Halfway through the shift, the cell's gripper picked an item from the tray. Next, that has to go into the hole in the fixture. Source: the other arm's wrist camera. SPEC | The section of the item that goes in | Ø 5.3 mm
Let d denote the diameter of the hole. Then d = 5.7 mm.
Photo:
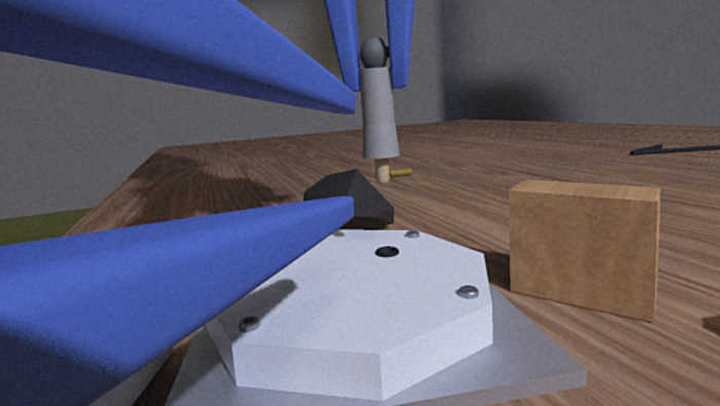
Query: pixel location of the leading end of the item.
(383, 181)
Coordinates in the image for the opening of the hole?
(387, 249)
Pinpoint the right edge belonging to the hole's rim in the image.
(394, 249)
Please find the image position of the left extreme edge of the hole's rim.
(379, 250)
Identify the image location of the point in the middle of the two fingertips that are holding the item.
(376, 90)
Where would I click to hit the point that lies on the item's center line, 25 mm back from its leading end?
(378, 115)
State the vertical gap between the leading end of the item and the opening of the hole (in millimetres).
28.6
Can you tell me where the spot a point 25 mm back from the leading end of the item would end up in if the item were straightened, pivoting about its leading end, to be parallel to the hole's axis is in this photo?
(379, 115)
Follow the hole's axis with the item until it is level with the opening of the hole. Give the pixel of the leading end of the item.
(387, 254)
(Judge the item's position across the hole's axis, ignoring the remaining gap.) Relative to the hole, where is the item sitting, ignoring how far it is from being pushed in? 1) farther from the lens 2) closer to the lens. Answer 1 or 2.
2
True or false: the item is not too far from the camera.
True
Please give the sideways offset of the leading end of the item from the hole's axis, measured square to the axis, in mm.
5.2
